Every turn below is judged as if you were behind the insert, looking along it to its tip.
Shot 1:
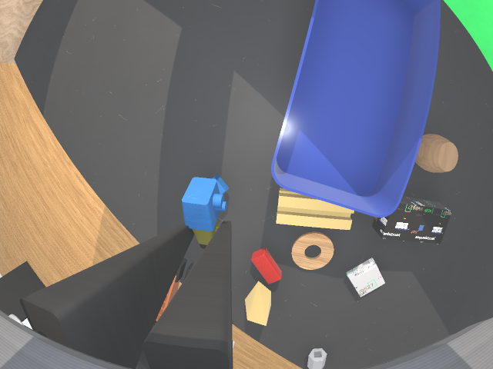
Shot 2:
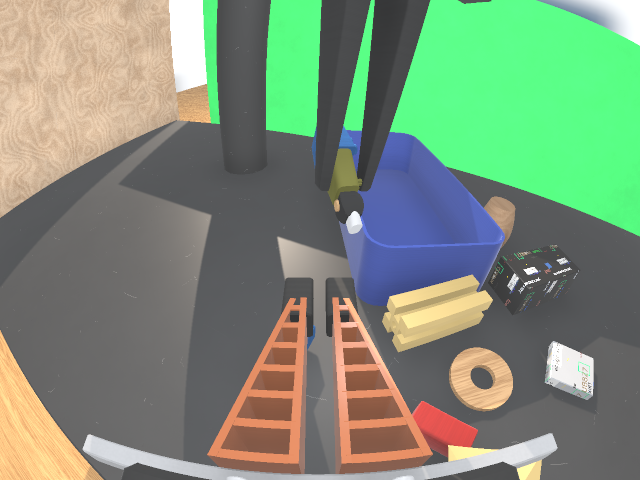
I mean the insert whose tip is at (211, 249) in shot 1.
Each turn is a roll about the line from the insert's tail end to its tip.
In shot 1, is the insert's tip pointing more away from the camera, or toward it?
Away
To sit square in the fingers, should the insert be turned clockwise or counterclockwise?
Counterclockwise
